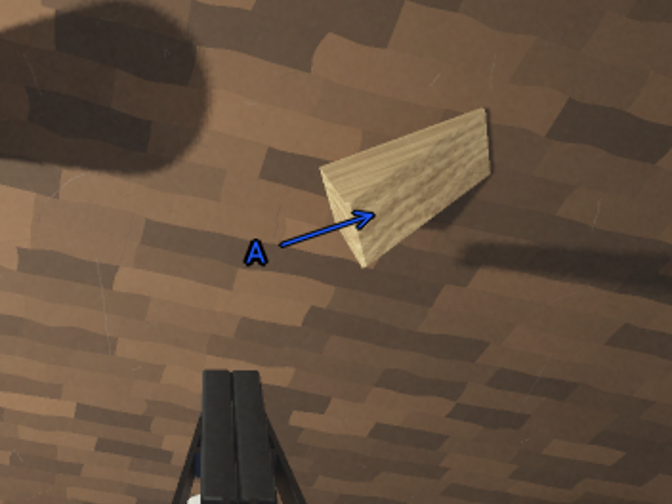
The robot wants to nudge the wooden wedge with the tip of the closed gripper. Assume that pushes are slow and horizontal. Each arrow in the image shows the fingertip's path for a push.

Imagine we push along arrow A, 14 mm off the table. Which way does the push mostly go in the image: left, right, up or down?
right

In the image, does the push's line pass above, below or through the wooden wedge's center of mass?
Below it

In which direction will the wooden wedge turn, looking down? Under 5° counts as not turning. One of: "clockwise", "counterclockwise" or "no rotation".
counterclockwise
